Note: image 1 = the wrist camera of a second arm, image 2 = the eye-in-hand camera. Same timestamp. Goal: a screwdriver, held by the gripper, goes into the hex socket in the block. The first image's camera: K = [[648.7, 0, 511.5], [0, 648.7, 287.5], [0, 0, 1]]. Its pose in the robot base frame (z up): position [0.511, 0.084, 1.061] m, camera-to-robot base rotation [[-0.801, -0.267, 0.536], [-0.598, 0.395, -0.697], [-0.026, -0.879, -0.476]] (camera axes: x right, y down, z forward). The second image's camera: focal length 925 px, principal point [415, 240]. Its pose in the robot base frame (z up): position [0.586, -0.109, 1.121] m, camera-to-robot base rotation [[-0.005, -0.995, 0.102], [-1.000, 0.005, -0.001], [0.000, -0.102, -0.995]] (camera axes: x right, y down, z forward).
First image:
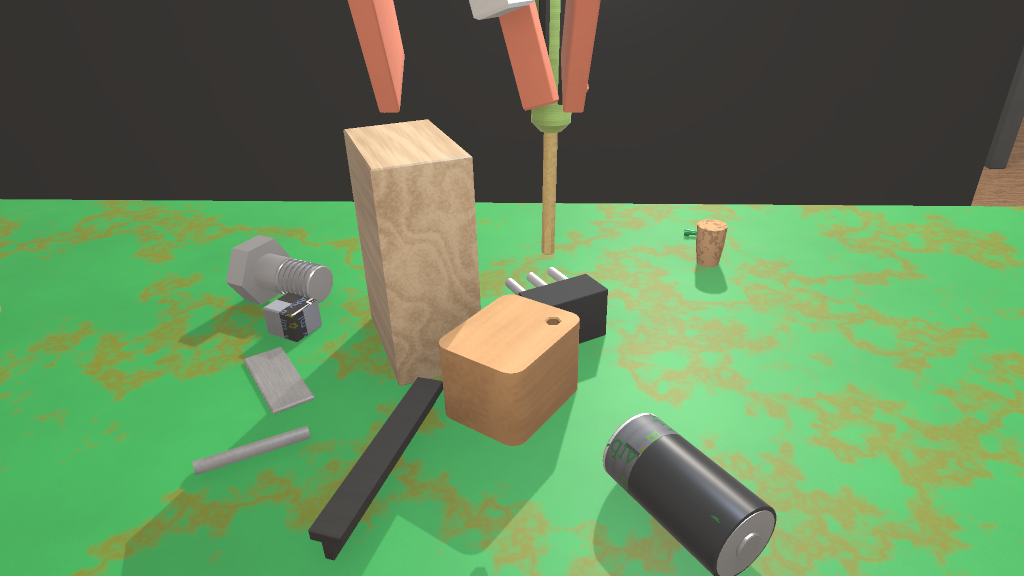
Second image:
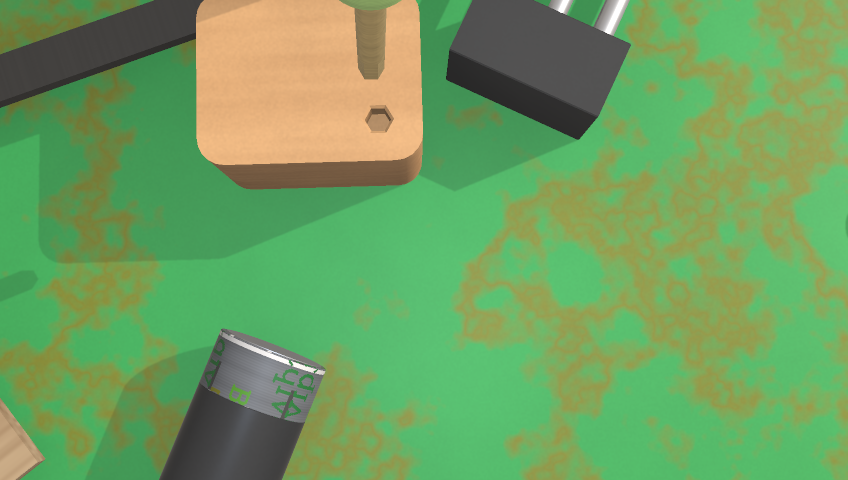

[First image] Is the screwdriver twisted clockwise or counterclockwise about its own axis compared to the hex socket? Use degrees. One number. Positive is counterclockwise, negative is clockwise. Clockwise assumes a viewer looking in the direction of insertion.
-2
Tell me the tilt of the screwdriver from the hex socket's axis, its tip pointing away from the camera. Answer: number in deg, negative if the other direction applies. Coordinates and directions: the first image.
-2
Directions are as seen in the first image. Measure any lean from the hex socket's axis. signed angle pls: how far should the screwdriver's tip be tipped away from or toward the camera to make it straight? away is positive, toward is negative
+2°
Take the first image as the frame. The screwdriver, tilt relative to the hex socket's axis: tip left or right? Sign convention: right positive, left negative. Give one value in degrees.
-1
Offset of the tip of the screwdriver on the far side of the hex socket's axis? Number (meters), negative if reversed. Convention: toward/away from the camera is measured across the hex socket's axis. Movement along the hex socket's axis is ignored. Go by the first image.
0.0014
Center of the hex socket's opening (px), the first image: [553, 320]
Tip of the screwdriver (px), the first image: [547, 253]
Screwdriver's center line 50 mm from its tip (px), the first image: [551, 119]
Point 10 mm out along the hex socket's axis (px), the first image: [553, 299]
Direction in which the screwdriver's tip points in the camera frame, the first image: [0.00, 0.90, 0.44]
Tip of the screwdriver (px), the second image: [371, 68]
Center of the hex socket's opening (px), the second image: [377, 119]
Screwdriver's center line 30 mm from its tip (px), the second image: [370, 11]
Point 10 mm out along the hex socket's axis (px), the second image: [375, 107]
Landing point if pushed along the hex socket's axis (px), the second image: [377, 107]
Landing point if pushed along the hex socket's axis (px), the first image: [547, 319]
